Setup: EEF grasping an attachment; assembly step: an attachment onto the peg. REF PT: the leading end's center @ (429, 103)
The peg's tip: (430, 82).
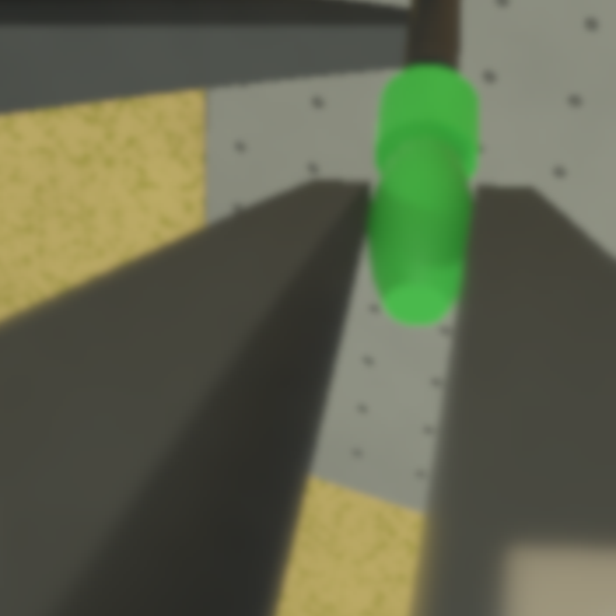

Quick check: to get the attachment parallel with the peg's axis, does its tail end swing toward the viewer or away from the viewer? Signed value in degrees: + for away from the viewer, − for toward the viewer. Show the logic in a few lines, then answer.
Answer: Leading end at (429, 103)
30 mm back along its center line: (416, 296)
If it were straight, that would be at (418, 263)
The difference has a component of 35.4 px away from the viewer
At about 7.53 px/mm, that's 35.4 / 7.53 = 4.7 mm
Its tail end leans asin(4.7 / 30) = 9° that way, so its leading end points toward the viewer
Answer: -9
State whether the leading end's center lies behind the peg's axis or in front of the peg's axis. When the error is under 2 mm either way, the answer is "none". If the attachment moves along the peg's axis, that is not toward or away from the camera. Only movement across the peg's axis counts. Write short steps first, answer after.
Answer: Leading end at (429, 103), peg at (430, 82)
Gap along the axis ≈ 4.6 mm
Pushed straight on, it lands at (431, 82)
Its miss has a component of 0.1 px away from the viewer
Scale that way ≈ 6.99 px/mm
Offset = 0.1 / 6.99 = 0.0 mm
Answer: none
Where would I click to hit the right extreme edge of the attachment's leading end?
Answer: (479, 106)
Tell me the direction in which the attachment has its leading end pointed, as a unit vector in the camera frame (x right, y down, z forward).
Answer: [0.05, -0.72, 0.70]
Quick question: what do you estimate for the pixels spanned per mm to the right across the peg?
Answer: 8.2
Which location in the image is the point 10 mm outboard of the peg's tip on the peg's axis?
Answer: (427, 127)
